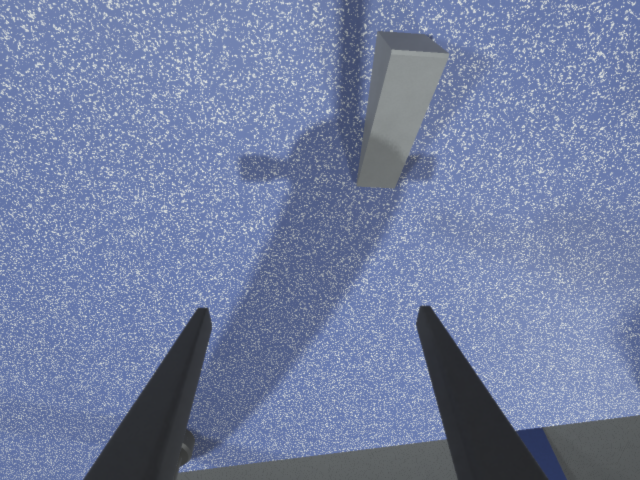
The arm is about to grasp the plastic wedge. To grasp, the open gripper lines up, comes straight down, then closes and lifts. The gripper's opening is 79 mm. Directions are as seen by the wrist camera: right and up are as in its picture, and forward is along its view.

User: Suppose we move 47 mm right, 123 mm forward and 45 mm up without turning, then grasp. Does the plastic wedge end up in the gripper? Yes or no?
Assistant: No

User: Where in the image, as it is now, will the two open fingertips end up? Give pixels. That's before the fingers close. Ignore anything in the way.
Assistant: (327, 217) and (441, 216)

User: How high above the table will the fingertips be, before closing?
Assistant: 19 mm

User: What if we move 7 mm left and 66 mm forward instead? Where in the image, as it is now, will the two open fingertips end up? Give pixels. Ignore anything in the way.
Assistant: (231, 293) and (375, 291)

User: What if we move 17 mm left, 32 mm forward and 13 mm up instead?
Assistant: (192, 275) and (363, 274)

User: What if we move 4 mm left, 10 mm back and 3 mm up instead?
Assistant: (191, 313) and (413, 310)

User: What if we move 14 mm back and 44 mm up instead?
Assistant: (199, 196) and (427, 195)
